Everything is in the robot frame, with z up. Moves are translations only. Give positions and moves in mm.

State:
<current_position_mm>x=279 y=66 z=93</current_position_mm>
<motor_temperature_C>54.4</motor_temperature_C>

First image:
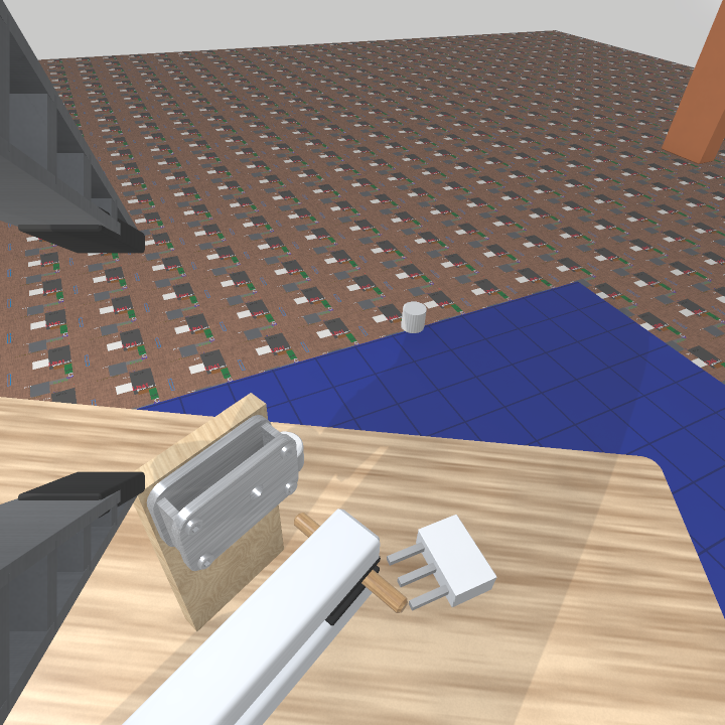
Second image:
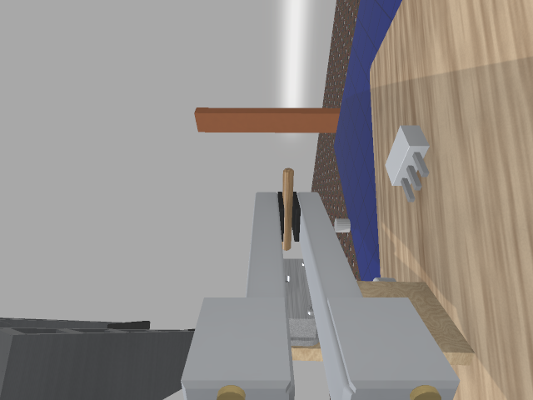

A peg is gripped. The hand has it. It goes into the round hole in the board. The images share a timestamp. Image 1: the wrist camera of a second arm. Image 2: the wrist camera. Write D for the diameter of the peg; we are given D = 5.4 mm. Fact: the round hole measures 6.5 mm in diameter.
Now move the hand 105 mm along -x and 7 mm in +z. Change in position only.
x=-105 y=0 z=7
